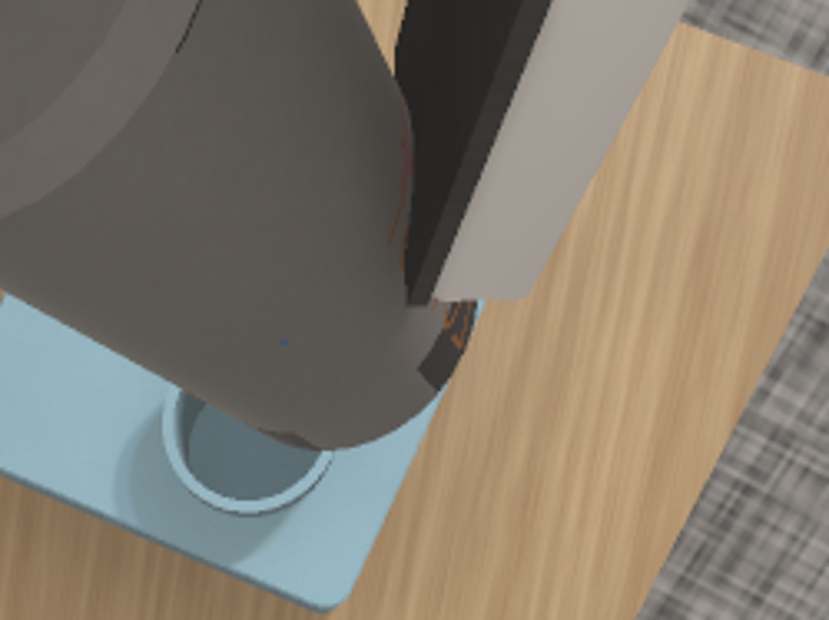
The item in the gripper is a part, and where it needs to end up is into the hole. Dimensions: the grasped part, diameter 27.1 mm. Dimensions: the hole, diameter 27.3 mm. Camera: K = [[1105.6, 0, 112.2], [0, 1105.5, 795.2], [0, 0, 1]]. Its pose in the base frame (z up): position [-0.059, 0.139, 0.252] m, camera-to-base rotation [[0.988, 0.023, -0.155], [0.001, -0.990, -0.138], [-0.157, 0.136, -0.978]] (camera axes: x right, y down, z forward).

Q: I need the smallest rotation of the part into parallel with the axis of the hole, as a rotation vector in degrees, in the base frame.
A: [1, 18, 0]

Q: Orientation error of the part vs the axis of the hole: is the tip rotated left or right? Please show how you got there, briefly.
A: Tip at (343, 316)
50 mm back along its center line: (127, 93)
If it were straight, that would be at (384, 66)
The difference has a component of 259.4 px left
At about 16.97 px/mm, that's 259.4 / 16.97 = 15.3 mm
Its tail end leans asin(15.3 / 50) = 18° that way, so its tip points right
So: right

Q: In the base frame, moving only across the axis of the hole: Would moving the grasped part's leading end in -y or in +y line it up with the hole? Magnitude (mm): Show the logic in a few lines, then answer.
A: Move right ≈ -12.3 mm, along [1.00, 0.00, 0.00]
Move down in the image ≈ -5.7 mm, along [0.00, -1.00, 0.00]
y: -12.3 × 0.0 + -5.7 × -1.0 = 5.7 mm
So: +y, 5.7 mm

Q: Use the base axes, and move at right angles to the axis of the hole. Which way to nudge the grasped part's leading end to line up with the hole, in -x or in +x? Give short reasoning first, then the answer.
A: Move right ≈ -12.3 mm, along [1.00, 0.00, 0.00]
Move down in the image ≈ -5.7 mm, along [0.00, -1.00, 0.00]
x: -12.3 × 1.0 + -5.7 × 0.0 = -12.3 mm
So: -x

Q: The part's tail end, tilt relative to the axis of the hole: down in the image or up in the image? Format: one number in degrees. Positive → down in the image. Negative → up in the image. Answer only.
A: -1

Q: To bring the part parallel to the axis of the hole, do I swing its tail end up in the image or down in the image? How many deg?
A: down, 1°

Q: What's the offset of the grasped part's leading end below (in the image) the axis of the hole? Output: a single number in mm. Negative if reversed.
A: 5.7

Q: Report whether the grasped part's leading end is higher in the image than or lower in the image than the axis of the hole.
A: lower

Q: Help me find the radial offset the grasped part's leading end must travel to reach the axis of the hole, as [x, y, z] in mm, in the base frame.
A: [-12.3, 5.7, 0.0]
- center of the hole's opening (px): (250, 421)
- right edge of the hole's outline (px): (329, 418)
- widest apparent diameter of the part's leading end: 250 px
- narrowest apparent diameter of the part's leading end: 210 px
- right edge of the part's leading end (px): (460, 300)
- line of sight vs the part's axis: 22°
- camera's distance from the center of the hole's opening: 20.7 cm
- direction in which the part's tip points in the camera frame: [0.45, -0.11, 0.89]
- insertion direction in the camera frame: [0.16, -0.14, 0.98]

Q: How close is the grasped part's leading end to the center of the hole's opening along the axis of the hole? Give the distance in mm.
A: Hard to tell from nearly end-on: about 69 to 90 mm. A look from the side would settle it.
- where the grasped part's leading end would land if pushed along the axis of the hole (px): (320, 452)
